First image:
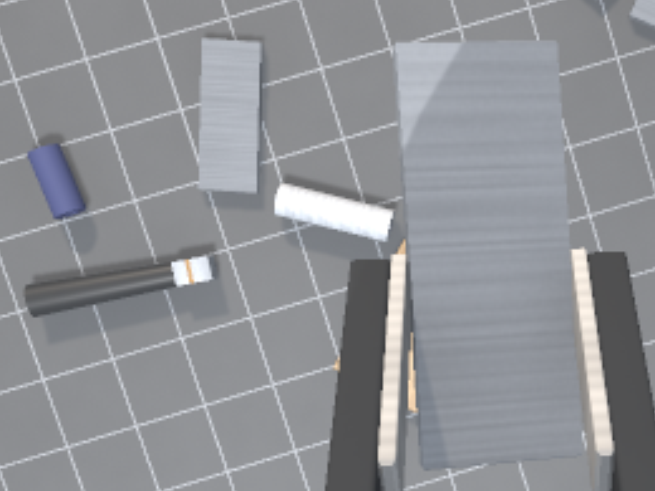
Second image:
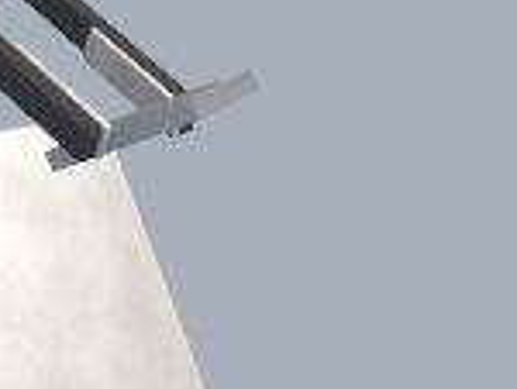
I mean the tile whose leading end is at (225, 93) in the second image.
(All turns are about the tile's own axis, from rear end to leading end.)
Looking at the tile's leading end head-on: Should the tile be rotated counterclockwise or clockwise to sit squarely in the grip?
clockwise
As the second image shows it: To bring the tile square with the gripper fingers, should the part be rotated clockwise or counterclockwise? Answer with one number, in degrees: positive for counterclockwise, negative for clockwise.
-9
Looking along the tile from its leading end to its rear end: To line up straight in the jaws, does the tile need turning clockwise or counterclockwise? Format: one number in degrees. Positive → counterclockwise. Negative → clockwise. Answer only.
-9
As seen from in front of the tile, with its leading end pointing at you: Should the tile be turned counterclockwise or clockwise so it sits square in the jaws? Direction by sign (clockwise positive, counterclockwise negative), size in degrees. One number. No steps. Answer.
9
